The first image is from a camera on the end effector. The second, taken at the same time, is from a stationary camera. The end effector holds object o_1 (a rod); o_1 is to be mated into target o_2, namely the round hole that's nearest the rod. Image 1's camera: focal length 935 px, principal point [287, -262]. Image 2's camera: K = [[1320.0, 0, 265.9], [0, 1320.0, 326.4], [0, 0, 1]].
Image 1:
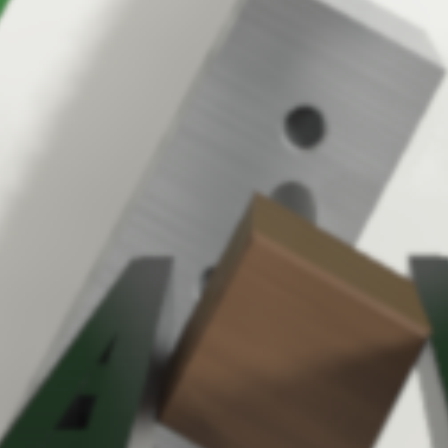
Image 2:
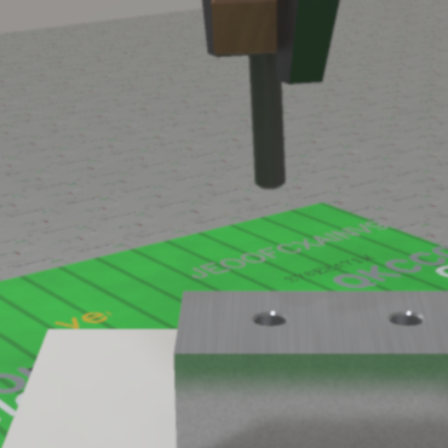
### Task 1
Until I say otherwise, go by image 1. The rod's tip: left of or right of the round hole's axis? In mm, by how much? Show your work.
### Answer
Tip at [291, 204], round hole at [304, 128]
Gap along the axis ≈ 27.8 mm
Pushed straight in, it lands at [290, 121]
Its miss has a component of 13.7 px left
Scale that way ≈ 6.65 px/mm
Offset = 13.7 / 6.65 = 2.1 mm
Final answer: left, 2.1 mm

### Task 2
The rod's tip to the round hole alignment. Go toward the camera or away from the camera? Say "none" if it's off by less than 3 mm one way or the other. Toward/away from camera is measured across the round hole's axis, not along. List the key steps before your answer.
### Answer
Image 1: tip at [291, 204], round hole at [304, 128]
Image 2: tip at [270, 186], round hole at [270, 318]
Let g be the gap along the axis, d the offset away from image 1's camera, and s the offset to the right in image 1
s ≈ -2.1 mm
In image 1 it looks 8.3 mm out along the axis: 0.34 g + 0.94 d + 0.02 s = 8.3
In image 2 it looks 24.8 mm out along the axis: 0.92 g + 0.19 d + 0.33 s = 24.8
Solving: g = 28.0 mm, d = -1.2 mm
Final answer: none

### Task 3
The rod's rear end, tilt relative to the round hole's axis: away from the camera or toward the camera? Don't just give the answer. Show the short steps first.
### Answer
If it were straight, the rod would be seen about 24° from end-on
It's seen about 21° from end-on
Its rear end leans 24 - 21 = 3° toward the camera, so its tip points away from the camera
Final answer: toward
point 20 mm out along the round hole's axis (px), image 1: [307, 185]
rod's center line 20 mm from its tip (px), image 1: [291, 284]
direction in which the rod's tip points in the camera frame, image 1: [0.00, 0.10, 1.00]
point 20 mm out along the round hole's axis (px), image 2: [270, 221]
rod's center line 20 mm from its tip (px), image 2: [265, 80]
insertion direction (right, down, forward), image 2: [0.00, 0.92, 0.39]
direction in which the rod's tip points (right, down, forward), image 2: [0.04, 0.91, 0.41]
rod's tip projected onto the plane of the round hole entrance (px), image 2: [270, 323]

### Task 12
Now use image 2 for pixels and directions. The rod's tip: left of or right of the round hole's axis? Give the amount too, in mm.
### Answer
0.0 mm

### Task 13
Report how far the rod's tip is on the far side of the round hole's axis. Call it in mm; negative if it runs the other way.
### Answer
-2.4

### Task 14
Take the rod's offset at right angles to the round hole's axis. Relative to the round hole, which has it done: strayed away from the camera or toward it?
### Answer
toward
